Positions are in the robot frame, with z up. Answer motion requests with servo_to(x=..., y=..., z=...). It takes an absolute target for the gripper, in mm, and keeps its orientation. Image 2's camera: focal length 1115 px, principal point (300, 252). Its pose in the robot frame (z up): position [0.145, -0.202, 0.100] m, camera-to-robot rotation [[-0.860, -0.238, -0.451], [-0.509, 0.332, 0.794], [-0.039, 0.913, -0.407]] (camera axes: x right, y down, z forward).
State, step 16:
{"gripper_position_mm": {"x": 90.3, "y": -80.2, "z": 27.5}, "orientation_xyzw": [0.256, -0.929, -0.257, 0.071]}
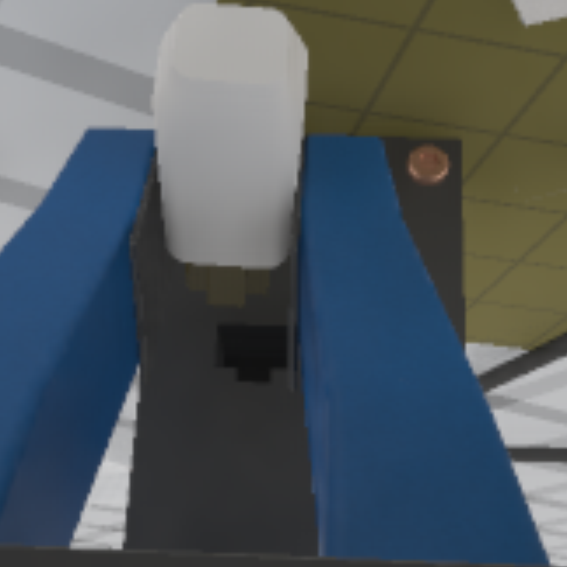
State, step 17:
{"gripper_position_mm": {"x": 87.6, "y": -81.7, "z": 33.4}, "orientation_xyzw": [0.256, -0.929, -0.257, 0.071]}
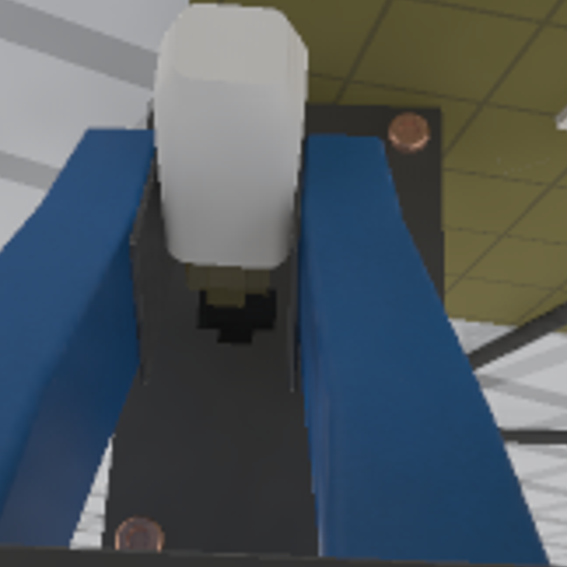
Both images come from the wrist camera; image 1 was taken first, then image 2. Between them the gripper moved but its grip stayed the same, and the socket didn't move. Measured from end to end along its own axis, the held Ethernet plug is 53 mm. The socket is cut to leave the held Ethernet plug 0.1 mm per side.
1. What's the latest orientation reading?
[0.256, -0.929, -0.257, 0.071]

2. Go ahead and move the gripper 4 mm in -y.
servo_to(x=87.6, y=-85.7, z=33.4)

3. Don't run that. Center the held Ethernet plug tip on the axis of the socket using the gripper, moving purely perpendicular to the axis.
servo_to(x=87.0, y=-82.0, z=35.2)
